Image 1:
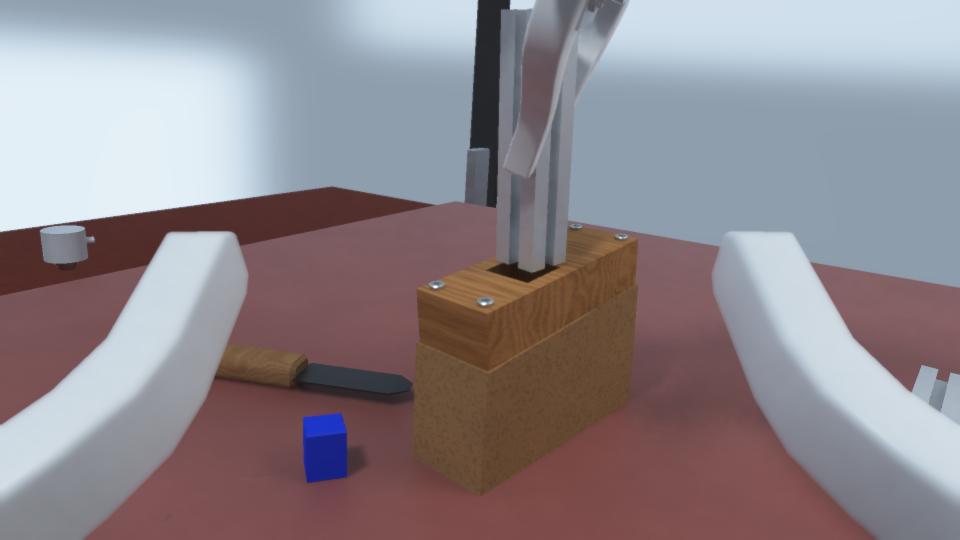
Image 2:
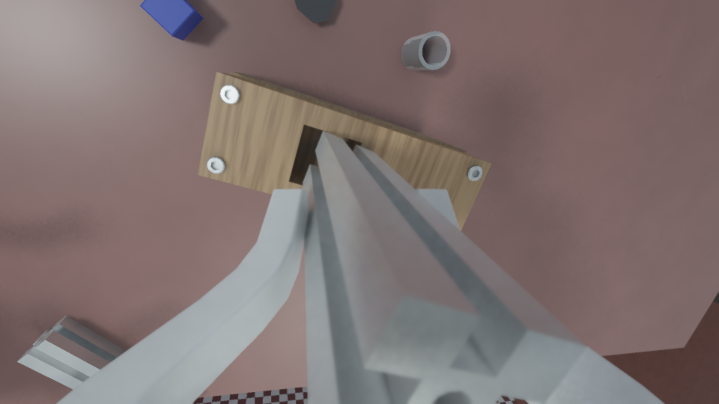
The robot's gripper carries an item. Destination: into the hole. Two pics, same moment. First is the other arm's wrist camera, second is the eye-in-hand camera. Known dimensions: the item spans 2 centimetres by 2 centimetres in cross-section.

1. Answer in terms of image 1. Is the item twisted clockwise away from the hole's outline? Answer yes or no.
Yes

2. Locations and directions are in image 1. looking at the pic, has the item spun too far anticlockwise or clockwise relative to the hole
clockwise

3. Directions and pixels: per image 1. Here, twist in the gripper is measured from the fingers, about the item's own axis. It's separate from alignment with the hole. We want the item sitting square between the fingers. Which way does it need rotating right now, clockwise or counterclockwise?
It needs rotating counterclockwise, by 24°.

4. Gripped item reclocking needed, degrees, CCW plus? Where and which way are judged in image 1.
+24°

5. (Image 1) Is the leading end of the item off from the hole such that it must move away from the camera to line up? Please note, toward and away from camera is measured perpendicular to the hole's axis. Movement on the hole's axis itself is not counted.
No

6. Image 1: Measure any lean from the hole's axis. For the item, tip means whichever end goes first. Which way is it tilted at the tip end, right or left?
left

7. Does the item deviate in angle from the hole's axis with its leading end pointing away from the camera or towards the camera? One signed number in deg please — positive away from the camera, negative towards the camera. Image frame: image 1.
-2

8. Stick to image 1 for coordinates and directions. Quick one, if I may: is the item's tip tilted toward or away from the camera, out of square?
Toward
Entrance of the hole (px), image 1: (522, 268)
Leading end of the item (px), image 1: (530, 260)
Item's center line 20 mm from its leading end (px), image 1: (532, 213)
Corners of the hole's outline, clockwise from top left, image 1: (485, 270), (518, 256), (560, 267), (527, 283)
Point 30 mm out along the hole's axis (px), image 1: (523, 196)
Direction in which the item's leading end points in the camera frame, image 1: [-0.01, 0.94, 0.34]
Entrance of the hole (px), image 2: (325, 162)
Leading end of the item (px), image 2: (338, 167)
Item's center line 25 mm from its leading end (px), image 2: (347, 187)
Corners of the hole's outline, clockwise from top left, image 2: (303, 124), (361, 142), (344, 196), (288, 181)
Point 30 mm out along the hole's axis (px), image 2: (328, 184)
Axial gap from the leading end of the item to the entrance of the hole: 1.9 mm
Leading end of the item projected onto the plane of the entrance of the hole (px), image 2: (338, 166)
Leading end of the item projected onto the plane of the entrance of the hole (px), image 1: (530, 265)

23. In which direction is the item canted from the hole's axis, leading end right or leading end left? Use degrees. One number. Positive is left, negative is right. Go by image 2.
2

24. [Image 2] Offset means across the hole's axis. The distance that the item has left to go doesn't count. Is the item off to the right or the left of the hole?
It's off to the right.

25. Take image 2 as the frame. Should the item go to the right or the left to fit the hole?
It should go to the left.

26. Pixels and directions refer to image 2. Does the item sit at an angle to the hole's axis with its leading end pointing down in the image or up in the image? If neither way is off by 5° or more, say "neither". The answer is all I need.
neither
